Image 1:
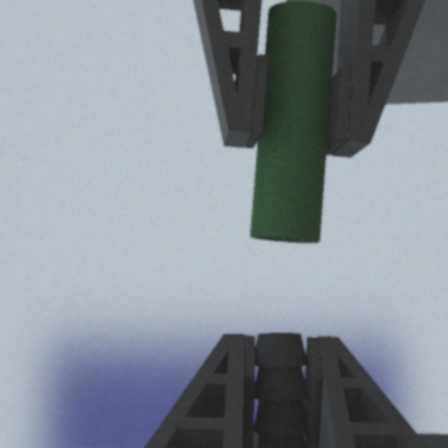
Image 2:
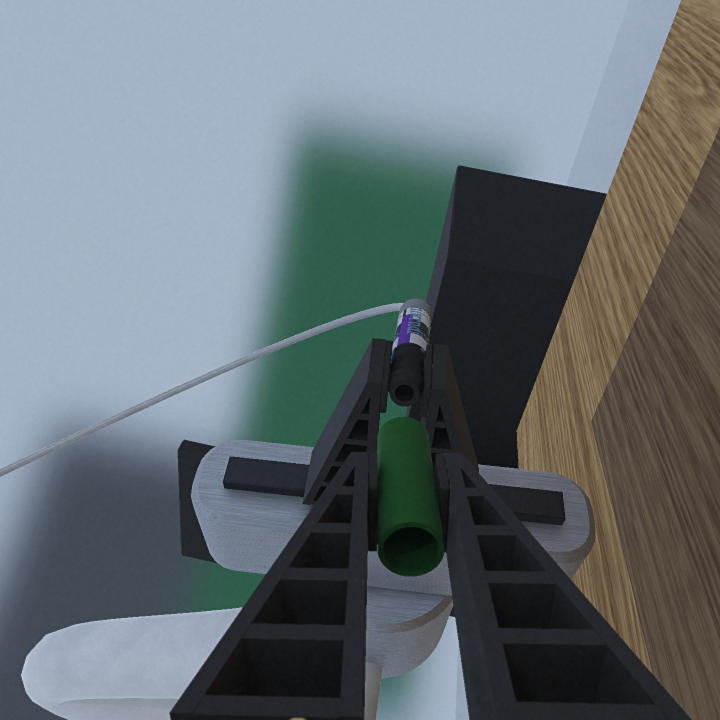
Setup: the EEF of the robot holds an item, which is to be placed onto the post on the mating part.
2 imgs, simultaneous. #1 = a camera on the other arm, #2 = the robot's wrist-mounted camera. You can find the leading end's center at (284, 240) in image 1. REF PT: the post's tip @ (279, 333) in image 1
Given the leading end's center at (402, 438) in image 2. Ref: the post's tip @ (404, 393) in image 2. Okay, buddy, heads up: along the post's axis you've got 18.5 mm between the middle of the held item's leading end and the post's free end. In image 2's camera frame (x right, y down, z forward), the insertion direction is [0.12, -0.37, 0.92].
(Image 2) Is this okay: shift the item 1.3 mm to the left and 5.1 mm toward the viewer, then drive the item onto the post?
No. Swing the item's rear end 6° to the left, pivoting on its leading end. Then make that move, and guide it straight on.
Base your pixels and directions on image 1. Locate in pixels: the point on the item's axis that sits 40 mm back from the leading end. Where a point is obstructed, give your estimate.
(299, 43)
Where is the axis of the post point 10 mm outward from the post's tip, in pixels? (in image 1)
(278, 283)
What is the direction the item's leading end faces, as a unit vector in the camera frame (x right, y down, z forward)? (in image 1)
[-0.08, 0.99, -0.09]
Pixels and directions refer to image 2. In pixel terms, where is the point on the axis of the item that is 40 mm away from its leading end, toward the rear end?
(409, 531)
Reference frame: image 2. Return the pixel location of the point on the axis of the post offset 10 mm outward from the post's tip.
(402, 408)
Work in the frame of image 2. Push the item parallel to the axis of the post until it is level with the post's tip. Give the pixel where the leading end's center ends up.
(406, 409)
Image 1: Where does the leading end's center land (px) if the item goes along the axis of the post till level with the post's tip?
(286, 335)
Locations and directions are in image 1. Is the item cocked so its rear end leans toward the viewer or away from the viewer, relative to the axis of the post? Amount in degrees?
0°
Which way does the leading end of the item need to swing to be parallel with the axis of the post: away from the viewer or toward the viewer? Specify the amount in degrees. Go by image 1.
0°
